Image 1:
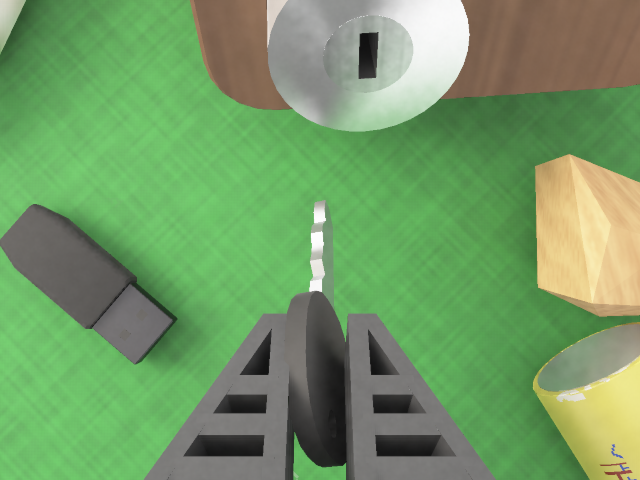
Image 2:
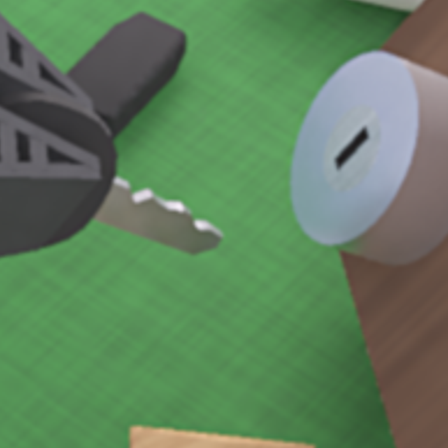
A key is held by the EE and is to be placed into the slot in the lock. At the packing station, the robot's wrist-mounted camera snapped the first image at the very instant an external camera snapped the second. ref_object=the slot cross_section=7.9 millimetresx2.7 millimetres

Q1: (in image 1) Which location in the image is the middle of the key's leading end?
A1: (321, 204)
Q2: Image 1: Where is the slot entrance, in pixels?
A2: (368, 56)
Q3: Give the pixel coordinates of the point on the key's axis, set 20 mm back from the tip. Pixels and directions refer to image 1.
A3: (322, 296)
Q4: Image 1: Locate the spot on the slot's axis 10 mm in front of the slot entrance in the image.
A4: (376, 101)
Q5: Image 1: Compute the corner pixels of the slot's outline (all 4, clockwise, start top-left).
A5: (359, 33), (378, 31), (376, 77), (358, 78)
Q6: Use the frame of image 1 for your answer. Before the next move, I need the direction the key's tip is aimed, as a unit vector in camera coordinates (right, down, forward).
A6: [0.00, -0.80, 0.60]
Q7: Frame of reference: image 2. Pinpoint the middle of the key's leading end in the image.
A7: (218, 239)
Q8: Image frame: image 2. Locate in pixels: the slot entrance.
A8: (351, 148)
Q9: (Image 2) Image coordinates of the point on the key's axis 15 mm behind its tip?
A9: (139, 210)
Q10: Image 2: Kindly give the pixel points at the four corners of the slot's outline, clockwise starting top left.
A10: (365, 124), (370, 137), (338, 172), (334, 158)
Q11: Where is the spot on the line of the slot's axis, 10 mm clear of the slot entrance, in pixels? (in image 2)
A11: (298, 128)
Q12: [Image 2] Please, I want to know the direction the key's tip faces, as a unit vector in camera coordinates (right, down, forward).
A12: [0.82, 0.24, 0.52]
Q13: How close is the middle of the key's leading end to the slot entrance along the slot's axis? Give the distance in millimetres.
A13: 0.9 mm
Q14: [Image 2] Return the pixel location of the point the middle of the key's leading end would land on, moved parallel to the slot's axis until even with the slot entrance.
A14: (222, 241)
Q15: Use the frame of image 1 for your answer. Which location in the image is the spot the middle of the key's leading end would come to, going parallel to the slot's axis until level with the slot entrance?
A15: (321, 201)
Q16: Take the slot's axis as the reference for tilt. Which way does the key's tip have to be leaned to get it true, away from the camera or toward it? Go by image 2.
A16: Away
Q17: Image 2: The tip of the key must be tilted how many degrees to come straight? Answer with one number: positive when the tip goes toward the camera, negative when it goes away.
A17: -3°
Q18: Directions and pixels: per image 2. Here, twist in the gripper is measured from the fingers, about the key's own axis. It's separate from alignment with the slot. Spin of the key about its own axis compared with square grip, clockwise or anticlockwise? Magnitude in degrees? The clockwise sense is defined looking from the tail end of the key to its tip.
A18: 18° anticlockwise
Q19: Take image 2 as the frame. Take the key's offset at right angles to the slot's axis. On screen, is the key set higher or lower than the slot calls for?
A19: lower
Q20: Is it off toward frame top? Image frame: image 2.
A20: No
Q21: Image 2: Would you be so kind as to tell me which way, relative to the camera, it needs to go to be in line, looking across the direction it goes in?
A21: Toward the camera
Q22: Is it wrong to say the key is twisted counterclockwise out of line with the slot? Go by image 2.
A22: No
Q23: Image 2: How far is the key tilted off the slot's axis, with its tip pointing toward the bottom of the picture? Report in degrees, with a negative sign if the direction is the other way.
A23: 2
